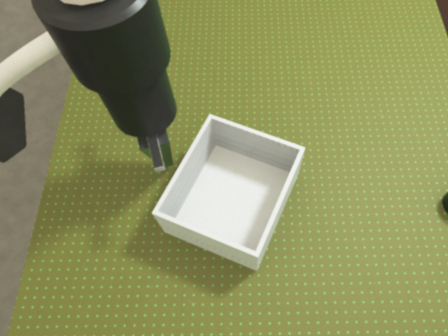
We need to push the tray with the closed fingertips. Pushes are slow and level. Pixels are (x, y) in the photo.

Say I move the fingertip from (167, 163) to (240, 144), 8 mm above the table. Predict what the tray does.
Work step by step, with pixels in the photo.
In the photo, it goes mostly right.
The center of mass is at (233, 194).
The push's line passes above the center of mass.
Pushing right, above the center of mass, turns it clockwise.
Answer: It slides, and turns clockwise by about 30° (seen from above).
